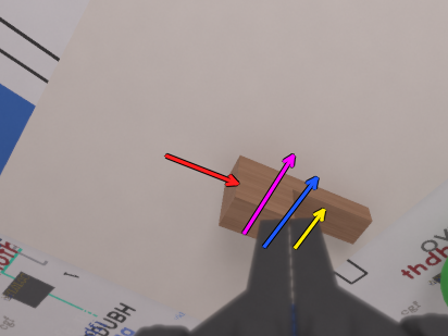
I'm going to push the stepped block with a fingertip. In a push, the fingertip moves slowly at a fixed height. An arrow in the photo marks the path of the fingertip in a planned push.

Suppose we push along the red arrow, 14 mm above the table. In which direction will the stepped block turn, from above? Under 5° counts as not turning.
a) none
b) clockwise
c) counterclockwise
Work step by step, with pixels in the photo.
The push goes from [166, 155] to [236, 183].
In the photo, it goes mostly right.
The center of mass is at [282, 203].
The push's line passes through the center of mass.
Pushing right, through the center of mass, slides it with almost no turn.
Answer: a
